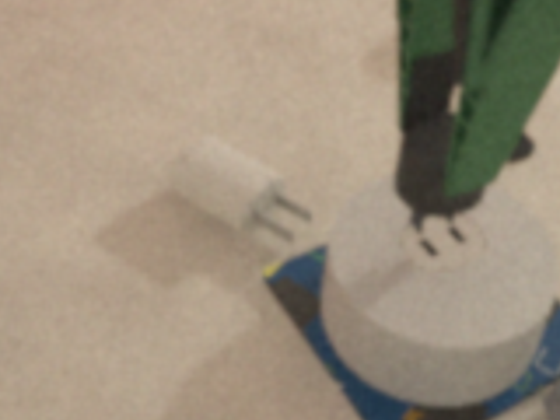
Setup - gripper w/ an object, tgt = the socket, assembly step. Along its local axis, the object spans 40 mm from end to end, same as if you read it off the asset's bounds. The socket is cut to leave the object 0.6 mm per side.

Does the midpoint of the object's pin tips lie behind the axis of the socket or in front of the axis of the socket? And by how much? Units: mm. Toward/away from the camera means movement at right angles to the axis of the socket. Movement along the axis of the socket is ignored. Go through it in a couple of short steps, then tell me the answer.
Tip at (431, 223), socket at (443, 241)
Gap along the axis ≈ 8.9 mm
Pushed straight in, it lands at (427, 241)
Its miss has a component of 3.5 px toward the viewer
Scale that way ≈ 2.08 px/mm
Offset = 3.5 / 2.08 = 1.7 mm
Final answer: In front, 1.7 mm
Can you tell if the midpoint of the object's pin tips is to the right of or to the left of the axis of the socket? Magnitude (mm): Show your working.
Tip at (431, 223), socket at (443, 241)
Gap along the axis ≈ 8.9 mm
Pushed straight in, it lands at (427, 241)
Its miss has a component of 15.4 px to the left
Scale that way ≈ 2.83 px/mm
Offset = 15.4 / 2.83 = 5.4 mm
Final answer: Left, 5.4 mm
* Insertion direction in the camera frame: [-0.13, 0.79, 0.59]
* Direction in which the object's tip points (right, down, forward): [-0.13, 0.79, 0.59]
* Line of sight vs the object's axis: 44 degrees
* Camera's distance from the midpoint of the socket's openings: 34.5 cm
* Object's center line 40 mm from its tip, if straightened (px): (449, 138)
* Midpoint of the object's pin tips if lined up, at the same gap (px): (447, 224)
